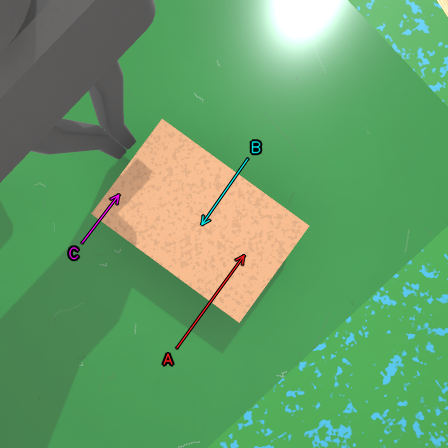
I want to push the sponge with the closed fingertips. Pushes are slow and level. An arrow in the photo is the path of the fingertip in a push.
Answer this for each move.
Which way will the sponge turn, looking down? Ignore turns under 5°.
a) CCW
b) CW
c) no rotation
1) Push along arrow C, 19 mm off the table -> b
